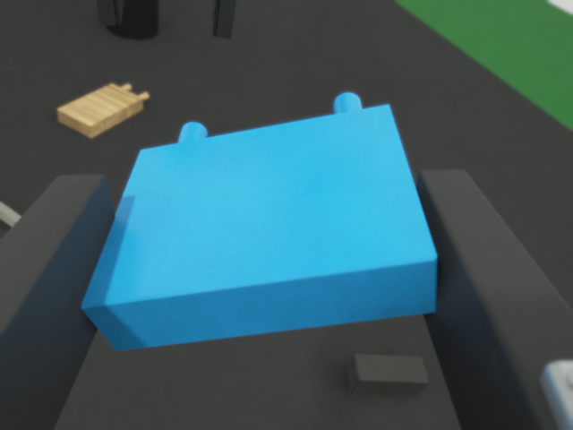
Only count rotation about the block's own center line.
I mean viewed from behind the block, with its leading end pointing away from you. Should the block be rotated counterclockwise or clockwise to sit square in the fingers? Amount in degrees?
Clockwise, 11 degrees
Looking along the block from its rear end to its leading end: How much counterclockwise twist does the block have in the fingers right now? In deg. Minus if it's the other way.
11
